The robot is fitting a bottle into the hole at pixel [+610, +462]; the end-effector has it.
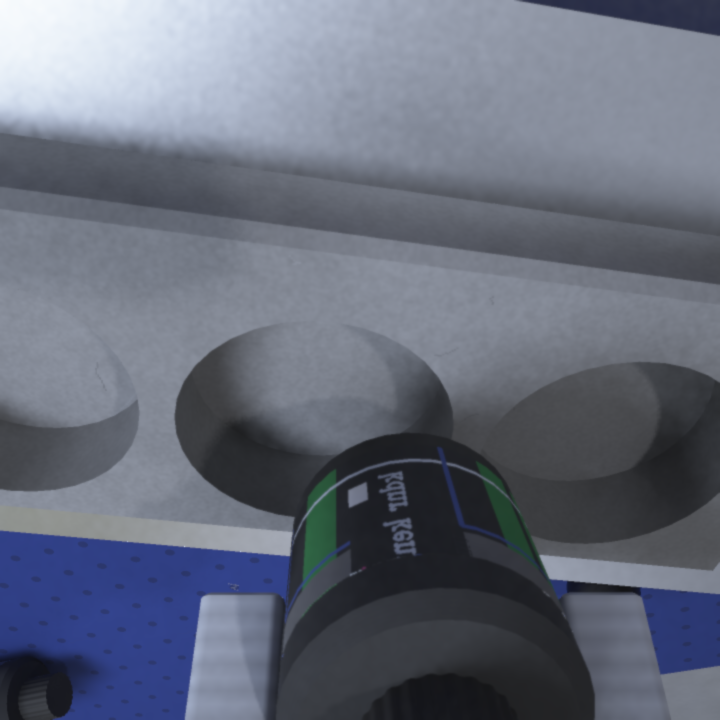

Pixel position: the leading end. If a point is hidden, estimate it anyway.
(404, 528)

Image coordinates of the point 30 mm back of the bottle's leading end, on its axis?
(428, 677)

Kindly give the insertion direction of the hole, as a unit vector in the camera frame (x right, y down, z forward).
[-0.01, -0.65, 0.76]

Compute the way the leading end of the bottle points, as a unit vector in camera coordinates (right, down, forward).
[-0.03, -0.34, 0.94]

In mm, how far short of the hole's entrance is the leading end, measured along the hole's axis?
8.3 mm

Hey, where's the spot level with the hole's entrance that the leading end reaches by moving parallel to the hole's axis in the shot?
(401, 484)

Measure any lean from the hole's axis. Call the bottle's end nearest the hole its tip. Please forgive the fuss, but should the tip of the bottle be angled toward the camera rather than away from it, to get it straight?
Yes

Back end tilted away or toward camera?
toward
